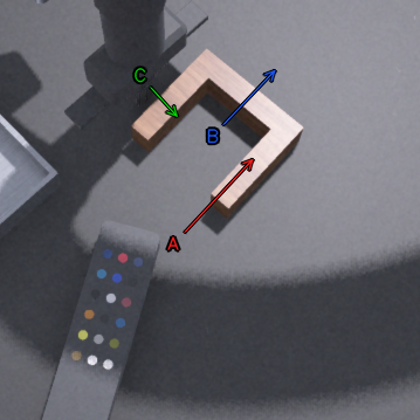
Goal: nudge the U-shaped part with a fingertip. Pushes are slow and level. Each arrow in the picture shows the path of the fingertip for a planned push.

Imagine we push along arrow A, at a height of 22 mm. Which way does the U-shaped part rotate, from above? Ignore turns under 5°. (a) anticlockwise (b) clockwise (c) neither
a
